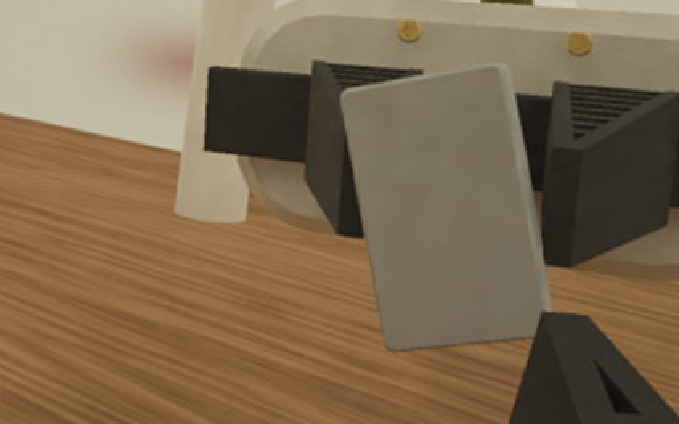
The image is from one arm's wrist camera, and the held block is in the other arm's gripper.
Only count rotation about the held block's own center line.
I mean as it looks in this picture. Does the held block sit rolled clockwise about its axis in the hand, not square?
No

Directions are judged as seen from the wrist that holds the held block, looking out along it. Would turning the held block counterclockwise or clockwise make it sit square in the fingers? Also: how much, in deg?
15 deg counterclockwise
